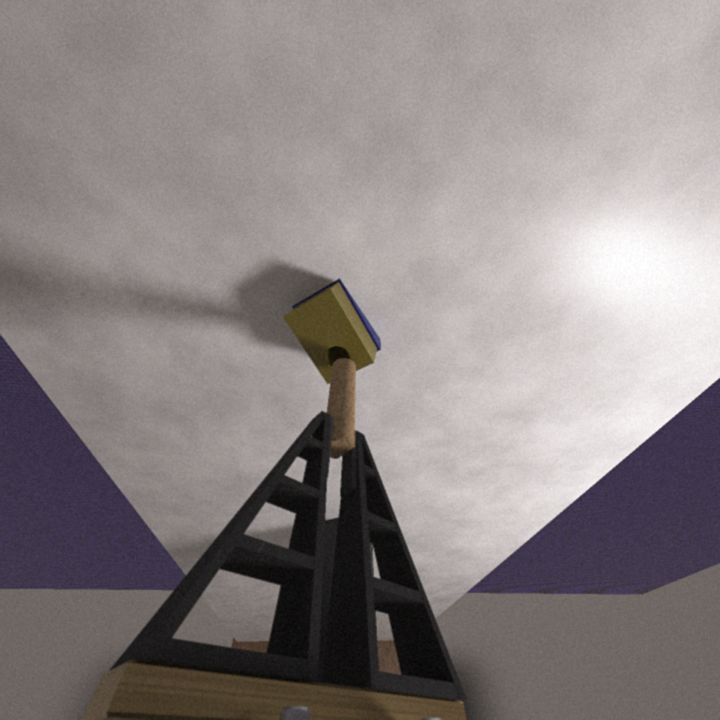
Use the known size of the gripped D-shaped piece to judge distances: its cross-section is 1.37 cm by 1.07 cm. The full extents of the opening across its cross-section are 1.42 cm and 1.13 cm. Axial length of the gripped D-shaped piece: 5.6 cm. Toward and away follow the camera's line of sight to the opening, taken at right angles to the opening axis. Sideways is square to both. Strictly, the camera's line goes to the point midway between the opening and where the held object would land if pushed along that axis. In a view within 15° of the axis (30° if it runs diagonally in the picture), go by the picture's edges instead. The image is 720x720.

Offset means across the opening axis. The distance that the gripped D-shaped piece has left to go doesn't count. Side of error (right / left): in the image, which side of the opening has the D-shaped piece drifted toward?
Right
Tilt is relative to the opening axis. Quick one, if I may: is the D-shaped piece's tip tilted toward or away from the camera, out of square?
Toward
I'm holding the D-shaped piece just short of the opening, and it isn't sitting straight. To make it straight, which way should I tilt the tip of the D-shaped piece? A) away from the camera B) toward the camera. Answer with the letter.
A
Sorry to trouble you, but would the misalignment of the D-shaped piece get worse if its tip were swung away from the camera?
No
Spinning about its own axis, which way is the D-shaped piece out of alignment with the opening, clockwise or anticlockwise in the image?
It's out anticlockwise.
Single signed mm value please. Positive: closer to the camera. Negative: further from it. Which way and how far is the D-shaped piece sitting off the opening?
-1
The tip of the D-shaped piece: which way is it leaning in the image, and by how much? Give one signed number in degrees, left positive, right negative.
11°
